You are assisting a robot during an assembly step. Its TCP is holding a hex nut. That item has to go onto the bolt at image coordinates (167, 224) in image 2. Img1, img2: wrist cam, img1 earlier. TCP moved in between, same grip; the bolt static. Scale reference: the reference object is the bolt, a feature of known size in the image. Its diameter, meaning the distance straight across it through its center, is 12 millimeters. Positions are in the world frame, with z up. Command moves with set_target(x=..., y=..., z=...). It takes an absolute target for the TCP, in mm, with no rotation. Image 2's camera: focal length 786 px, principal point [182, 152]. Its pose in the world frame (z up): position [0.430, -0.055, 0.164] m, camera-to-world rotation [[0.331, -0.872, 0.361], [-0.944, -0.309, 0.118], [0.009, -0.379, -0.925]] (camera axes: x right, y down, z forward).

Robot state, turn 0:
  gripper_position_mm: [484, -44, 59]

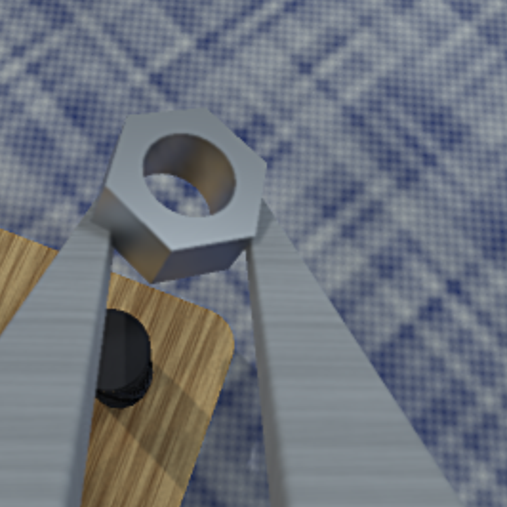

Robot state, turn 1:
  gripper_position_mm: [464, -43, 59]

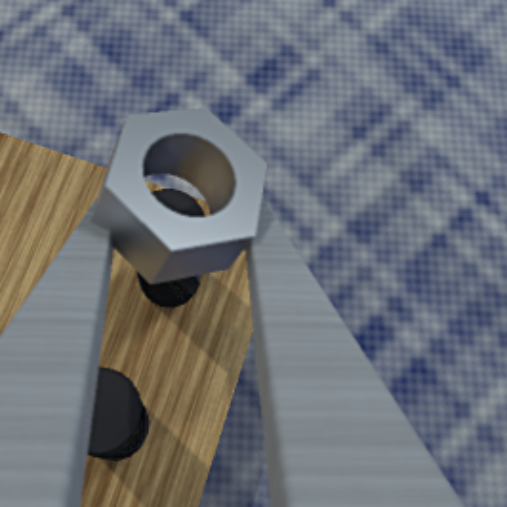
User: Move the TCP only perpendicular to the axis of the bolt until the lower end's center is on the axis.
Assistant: set_target(x=466, y=-42, z=59)
